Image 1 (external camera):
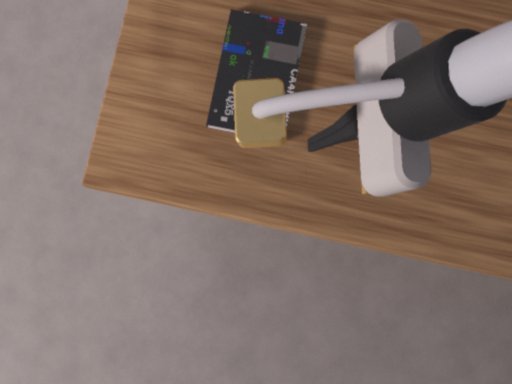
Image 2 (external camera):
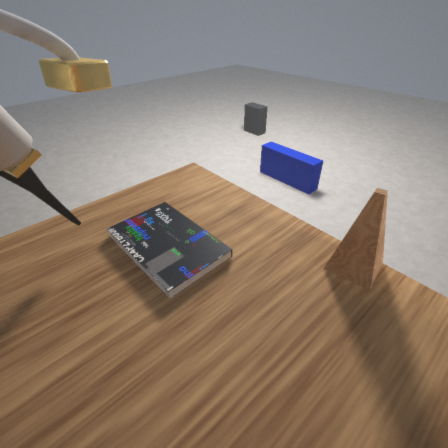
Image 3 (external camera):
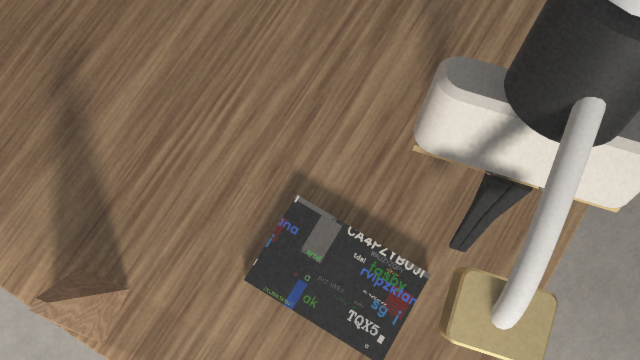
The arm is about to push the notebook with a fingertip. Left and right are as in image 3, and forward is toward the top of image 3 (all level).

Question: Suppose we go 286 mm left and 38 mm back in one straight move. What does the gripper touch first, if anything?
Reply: The wooden pyramid
